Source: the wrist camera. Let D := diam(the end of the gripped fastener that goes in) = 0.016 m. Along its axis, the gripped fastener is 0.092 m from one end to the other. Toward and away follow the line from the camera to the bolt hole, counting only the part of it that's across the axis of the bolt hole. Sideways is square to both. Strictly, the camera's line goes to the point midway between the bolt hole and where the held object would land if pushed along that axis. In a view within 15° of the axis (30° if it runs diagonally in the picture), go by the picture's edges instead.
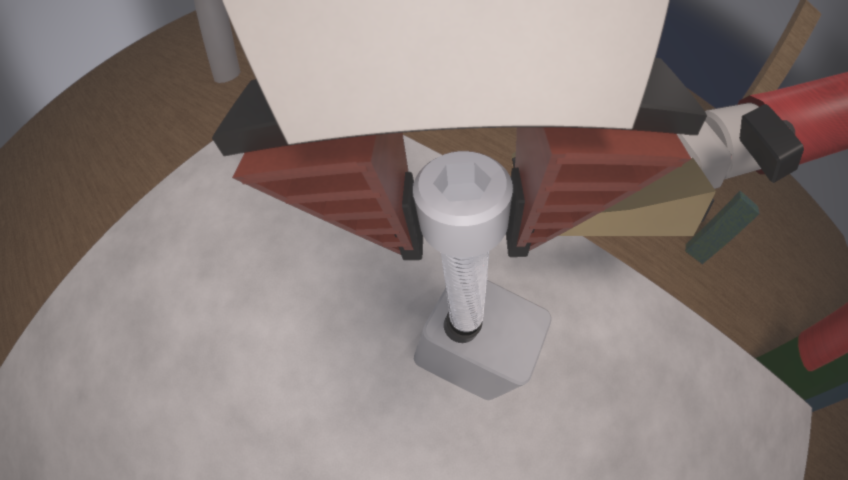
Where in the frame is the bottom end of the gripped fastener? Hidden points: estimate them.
(466, 316)
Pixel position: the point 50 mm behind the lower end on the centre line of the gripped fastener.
(465, 264)
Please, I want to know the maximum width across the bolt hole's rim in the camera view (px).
31 px
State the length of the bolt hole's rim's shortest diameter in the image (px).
29 px
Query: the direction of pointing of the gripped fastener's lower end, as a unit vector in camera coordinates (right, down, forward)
[0.12, 0.55, 0.83]
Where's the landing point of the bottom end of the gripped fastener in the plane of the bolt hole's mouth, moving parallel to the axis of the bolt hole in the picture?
(459, 328)
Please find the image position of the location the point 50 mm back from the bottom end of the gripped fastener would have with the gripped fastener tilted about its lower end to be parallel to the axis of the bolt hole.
(497, 264)
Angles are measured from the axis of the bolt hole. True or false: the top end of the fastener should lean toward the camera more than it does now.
False
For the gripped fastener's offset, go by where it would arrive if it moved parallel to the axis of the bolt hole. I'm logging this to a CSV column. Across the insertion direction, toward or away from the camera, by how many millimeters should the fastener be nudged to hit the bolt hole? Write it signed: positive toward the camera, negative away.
-5.2
